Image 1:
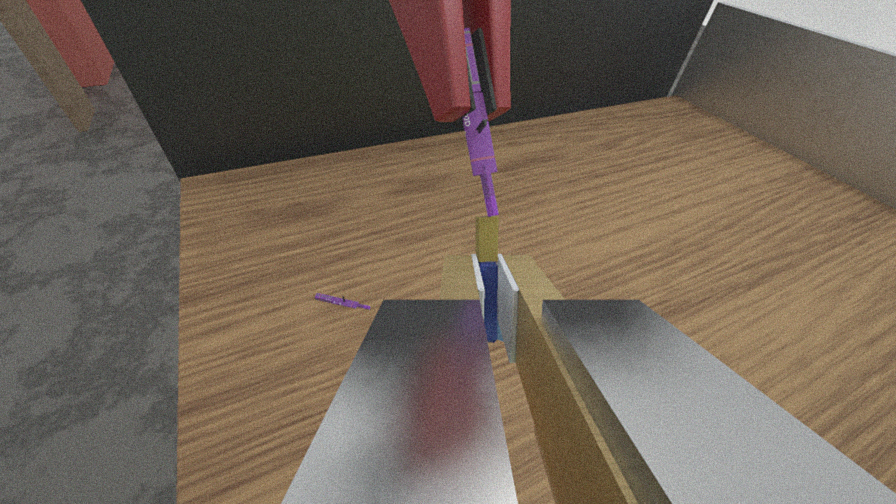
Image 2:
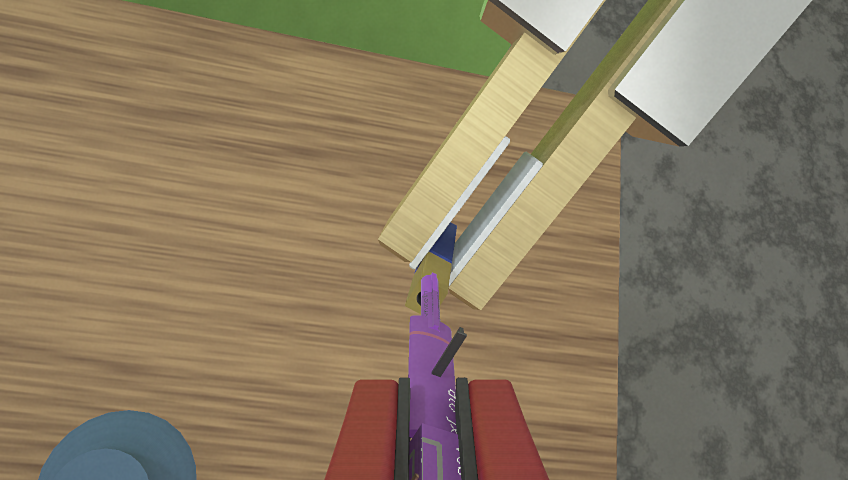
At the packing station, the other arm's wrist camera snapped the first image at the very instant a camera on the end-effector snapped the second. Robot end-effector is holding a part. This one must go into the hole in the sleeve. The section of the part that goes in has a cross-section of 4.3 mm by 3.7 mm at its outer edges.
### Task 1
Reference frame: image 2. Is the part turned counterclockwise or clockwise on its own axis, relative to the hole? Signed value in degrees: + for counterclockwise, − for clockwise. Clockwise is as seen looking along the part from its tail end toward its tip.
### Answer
3
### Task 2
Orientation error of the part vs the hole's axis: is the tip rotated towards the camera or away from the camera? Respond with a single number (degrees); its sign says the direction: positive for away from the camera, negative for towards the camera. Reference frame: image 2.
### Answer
-8
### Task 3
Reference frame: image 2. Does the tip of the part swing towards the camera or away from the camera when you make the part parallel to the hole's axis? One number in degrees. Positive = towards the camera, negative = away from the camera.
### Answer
-8
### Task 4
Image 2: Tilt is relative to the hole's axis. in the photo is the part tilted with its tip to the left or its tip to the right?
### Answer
left
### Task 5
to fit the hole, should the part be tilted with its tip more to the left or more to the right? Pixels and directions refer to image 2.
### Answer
right
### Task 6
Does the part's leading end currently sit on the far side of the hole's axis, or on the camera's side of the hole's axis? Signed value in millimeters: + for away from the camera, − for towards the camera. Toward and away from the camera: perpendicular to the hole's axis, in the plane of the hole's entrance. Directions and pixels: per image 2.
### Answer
-4.5
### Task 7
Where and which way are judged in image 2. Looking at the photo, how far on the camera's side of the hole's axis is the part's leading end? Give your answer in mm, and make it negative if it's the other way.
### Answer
4.5
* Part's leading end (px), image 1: (493, 215)
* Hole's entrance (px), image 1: (486, 216)
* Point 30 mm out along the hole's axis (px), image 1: (486, 127)
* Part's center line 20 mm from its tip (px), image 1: (482, 156)
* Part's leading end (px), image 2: (429, 281)
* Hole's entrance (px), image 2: (426, 298)
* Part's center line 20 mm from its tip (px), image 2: (431, 344)
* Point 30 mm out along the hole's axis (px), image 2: (407, 382)
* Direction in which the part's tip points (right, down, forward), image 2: [0.00, -0.50, 0.87]
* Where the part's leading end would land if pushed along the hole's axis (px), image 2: (429, 280)
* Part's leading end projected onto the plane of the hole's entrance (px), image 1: (493, 217)
